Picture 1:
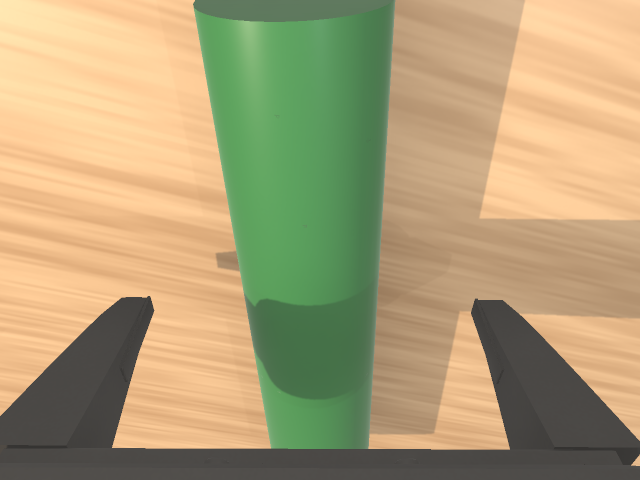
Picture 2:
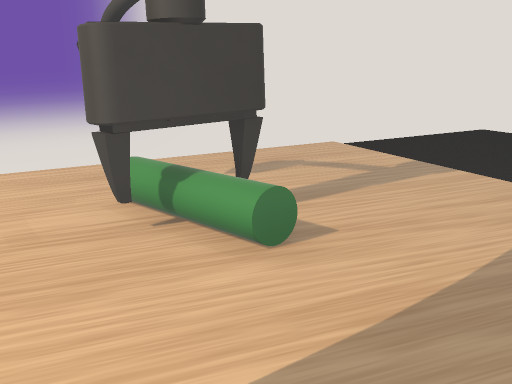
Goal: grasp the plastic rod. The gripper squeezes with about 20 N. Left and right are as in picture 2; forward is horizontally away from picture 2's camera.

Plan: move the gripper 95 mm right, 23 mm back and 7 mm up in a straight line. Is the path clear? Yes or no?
No
